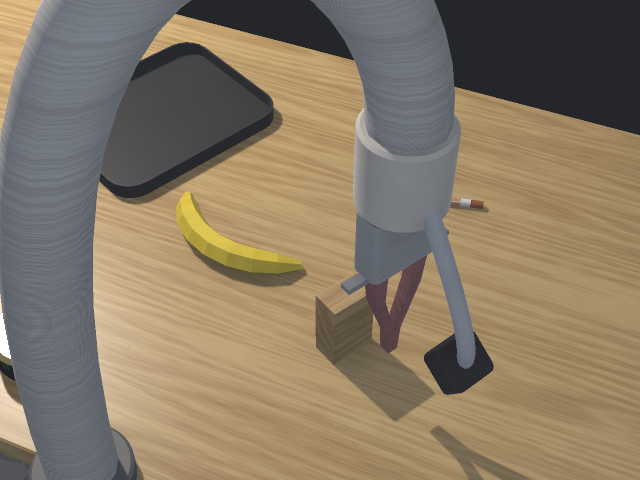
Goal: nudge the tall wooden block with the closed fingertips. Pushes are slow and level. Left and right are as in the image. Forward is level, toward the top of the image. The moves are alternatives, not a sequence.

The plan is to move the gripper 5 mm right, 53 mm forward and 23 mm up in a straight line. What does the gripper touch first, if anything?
Nothing

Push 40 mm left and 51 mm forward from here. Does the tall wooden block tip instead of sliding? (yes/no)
yes
